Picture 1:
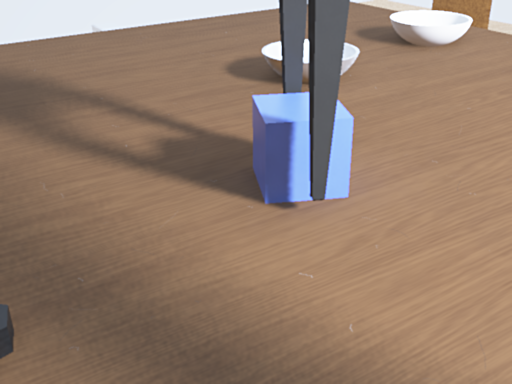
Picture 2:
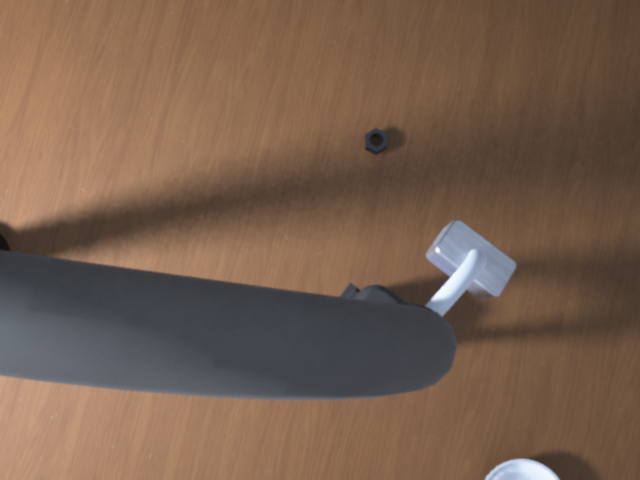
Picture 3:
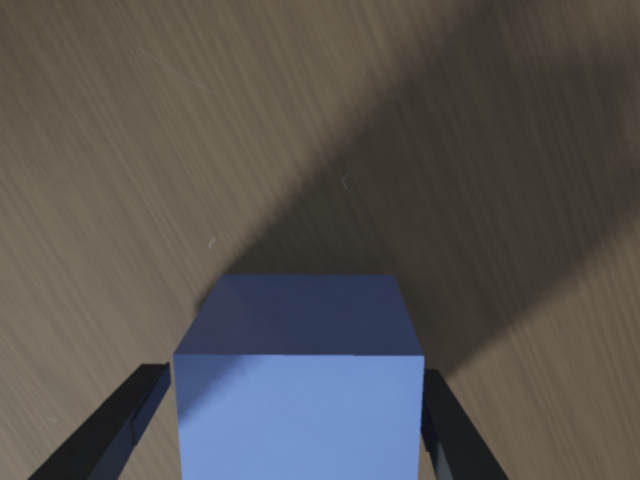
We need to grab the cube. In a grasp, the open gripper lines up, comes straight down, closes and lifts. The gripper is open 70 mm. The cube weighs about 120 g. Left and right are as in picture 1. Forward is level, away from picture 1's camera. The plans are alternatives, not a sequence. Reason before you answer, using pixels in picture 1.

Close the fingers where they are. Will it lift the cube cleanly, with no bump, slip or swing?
Open fingertips: (292, 149) and (315, 195)
Their height above the table: 10 mm
Way in: clear.
The fingers overlap it by 41 mm from their tips.
Width at the pads: 50 mm
Once gripped, the pads press on it head-on.
Weight: about 120 g
Center of mass: (299, 145), 2 mm horizontally from the middle of where it's gripped
The pads can hold that.
Answer: Yes

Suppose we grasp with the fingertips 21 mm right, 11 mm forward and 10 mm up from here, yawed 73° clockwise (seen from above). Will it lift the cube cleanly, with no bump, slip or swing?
Open fingertips: (287, 159) and (380, 140)
Their height above the table: 20 mm
Way in: a finger hits the cube at (289, 114).
Answer: No.

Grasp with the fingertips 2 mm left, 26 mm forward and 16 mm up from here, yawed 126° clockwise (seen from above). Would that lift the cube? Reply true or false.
Open fingertips: (252, 124) and (348, 141)
Their height above the table: 26 mm
Way in: clear.
The fingers overlap it by 26 mm from their tips.
They meet a corner or a slope.
That's too steep for friction to hold.
Answer: false
